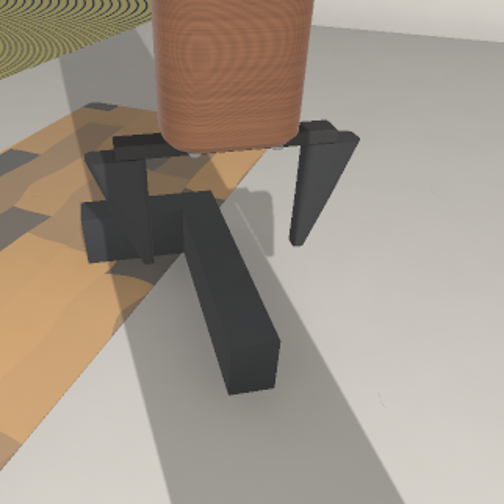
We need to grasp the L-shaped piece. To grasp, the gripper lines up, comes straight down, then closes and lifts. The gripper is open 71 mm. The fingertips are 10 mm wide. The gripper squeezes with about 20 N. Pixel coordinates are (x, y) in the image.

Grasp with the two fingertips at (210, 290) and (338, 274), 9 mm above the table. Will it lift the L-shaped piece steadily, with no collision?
No.
